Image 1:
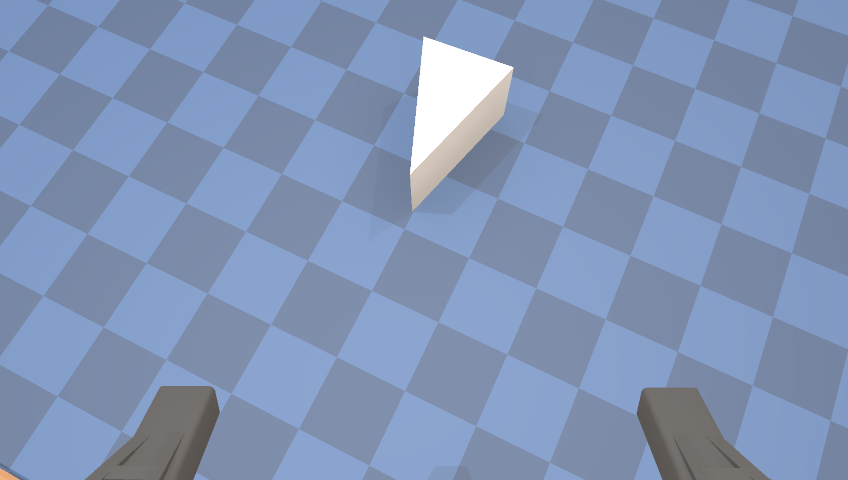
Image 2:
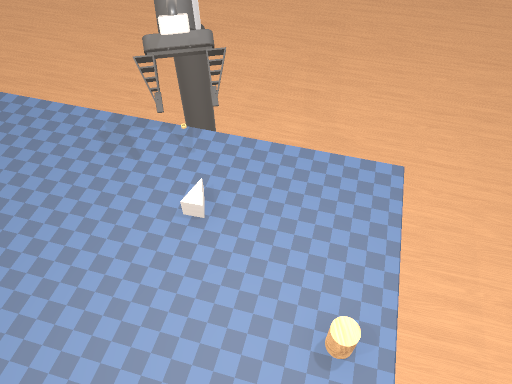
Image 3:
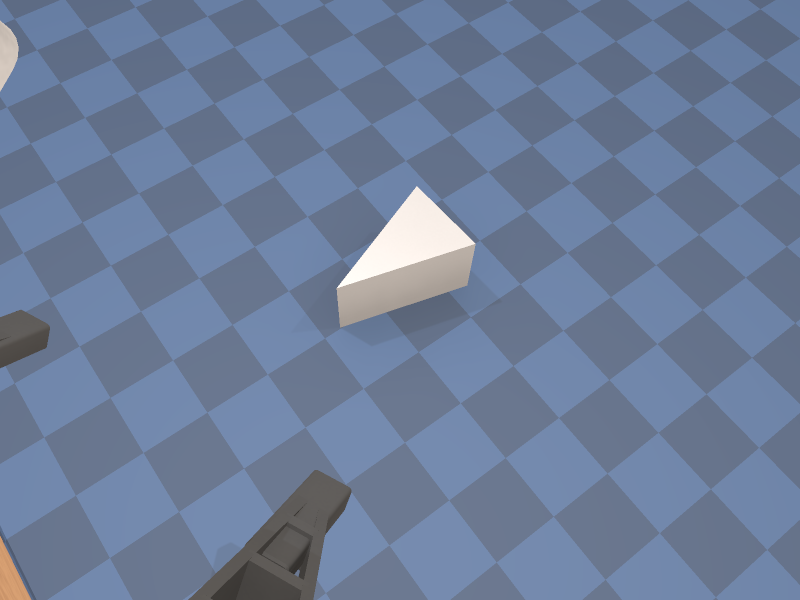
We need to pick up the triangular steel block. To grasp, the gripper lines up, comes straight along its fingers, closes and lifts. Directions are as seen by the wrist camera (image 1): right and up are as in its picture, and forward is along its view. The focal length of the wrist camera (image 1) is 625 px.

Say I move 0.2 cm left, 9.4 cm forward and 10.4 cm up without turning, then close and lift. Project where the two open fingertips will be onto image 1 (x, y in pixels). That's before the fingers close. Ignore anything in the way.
(305, 21) and (538, 21)

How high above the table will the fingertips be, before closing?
5.6 cm

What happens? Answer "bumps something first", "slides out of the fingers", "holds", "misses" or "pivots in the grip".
misses

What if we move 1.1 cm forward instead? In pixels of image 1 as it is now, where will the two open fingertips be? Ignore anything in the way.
(235, 385) and (619, 386)

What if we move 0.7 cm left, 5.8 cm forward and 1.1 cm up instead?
(260, 306) and (542, 307)

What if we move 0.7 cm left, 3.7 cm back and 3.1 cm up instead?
(67, 229) and (677, 229)

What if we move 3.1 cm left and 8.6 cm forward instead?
(209, 332) and (451, 332)

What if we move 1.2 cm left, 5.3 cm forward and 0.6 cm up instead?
(236, 327) and (525, 328)
